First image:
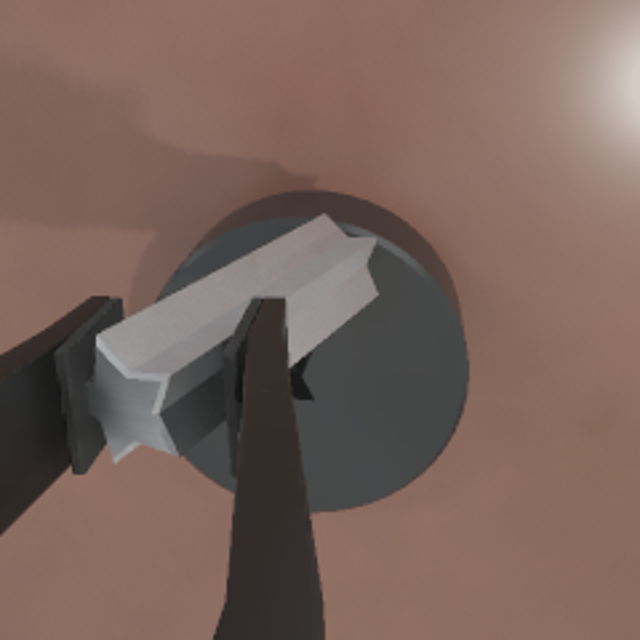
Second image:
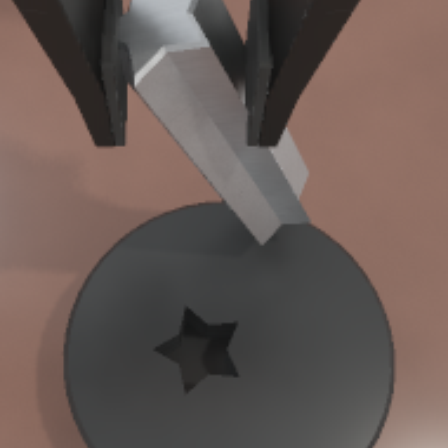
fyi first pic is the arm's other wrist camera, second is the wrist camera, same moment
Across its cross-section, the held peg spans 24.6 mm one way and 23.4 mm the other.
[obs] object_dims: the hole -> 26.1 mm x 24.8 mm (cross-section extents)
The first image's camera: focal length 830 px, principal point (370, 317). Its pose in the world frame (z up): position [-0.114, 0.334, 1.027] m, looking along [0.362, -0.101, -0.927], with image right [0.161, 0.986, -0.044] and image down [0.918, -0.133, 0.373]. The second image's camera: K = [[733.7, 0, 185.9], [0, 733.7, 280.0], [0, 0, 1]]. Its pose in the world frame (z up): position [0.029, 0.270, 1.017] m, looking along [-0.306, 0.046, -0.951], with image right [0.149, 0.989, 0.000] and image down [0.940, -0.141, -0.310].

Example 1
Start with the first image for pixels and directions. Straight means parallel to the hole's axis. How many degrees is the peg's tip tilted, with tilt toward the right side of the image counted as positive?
20.0°

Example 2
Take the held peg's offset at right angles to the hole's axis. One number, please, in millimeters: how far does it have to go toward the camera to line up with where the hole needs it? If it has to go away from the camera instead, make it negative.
-44 mm

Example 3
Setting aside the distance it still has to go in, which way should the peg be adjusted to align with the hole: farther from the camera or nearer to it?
Farther

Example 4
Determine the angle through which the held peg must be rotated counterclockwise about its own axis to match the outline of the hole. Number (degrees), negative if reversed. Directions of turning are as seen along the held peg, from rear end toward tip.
0.0

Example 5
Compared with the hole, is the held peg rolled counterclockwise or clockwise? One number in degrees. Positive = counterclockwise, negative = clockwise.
0.0

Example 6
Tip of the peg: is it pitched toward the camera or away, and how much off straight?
Toward, 6.6°

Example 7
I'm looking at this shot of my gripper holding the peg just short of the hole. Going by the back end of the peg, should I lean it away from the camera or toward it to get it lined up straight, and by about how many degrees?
Toward the camera, 6.6°
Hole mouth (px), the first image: (276, 375)
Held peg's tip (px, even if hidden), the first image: (342, 260)
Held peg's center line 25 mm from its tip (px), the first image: (295, 291)
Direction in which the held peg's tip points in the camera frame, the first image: [0.40, -0.34, 0.85]
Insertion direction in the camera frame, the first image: [0.04, -0.37, 0.93]
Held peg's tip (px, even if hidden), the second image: (274, 204)
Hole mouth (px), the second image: (200, 349)
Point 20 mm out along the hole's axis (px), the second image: (201, 332)
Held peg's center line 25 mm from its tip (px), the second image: (249, 166)
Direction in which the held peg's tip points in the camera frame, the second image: [0.36, 0.29, 0.89]
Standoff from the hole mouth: 13 mm
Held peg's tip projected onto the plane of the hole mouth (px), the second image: (269, 221)
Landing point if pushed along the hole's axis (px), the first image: (345, 246)
